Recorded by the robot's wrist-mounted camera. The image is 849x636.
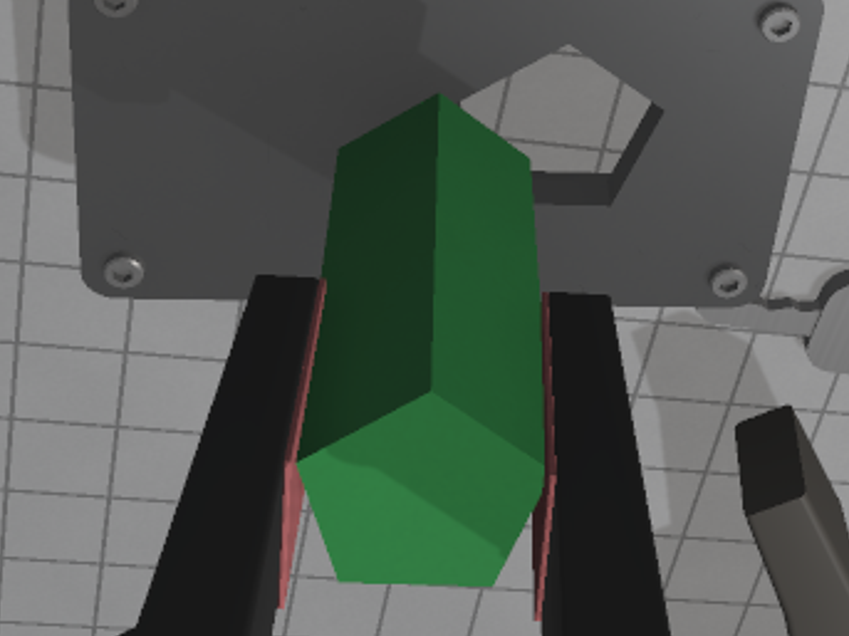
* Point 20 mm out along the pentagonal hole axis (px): (571, 242)
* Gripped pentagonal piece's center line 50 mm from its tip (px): (423, 467)

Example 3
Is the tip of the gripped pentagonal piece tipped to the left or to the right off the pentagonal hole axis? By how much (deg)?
Right, 1.3°
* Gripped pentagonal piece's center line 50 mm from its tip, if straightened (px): (442, 521)
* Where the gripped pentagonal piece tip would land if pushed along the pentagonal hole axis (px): (431, 138)

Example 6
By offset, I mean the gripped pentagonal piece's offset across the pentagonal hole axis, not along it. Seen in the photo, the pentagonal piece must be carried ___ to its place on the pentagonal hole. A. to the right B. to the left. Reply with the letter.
A

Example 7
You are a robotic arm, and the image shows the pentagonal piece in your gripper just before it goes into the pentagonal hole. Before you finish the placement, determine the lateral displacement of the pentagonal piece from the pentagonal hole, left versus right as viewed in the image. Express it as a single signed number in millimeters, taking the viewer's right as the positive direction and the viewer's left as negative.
-15.7 mm
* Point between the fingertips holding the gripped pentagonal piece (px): (429, 350)

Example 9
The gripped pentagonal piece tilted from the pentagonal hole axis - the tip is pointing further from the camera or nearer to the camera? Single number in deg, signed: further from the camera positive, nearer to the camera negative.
8.0

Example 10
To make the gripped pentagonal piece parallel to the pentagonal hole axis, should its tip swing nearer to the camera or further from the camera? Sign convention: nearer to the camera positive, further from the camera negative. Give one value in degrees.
8.0

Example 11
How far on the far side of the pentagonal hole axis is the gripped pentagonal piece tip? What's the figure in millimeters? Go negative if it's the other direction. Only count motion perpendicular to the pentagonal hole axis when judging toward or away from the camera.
-1.3

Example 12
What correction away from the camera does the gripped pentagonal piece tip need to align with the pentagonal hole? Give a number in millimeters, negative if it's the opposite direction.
1.3
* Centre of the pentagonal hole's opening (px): (557, 135)
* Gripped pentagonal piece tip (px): (432, 180)
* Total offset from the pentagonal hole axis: 15.7 mm
